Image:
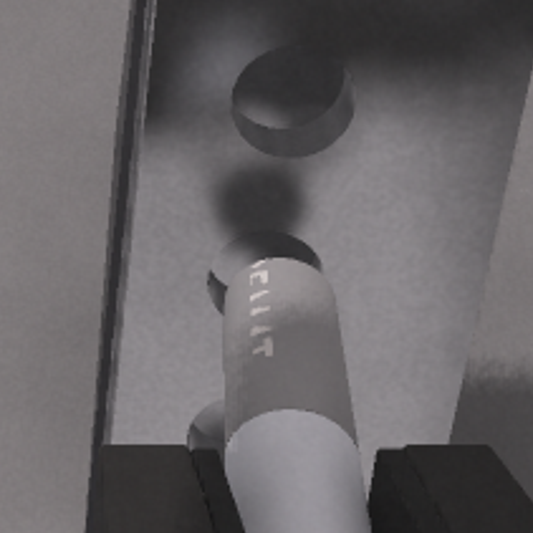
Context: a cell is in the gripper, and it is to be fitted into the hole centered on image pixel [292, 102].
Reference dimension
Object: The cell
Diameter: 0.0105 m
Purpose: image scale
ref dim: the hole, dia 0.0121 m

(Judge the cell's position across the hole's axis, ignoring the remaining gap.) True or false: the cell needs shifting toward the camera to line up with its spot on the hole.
True

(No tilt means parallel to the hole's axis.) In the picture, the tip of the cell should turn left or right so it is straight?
left

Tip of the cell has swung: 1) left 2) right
2

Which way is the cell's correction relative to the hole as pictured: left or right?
Right
